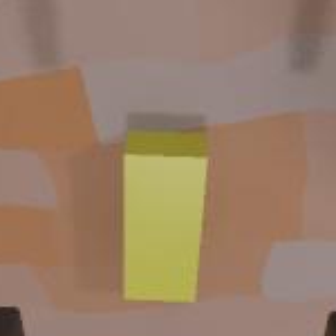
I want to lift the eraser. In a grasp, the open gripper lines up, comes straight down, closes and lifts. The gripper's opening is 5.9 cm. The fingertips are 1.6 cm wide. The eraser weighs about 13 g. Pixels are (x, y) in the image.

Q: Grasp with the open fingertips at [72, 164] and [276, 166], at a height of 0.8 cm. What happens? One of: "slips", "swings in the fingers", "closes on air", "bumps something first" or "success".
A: success
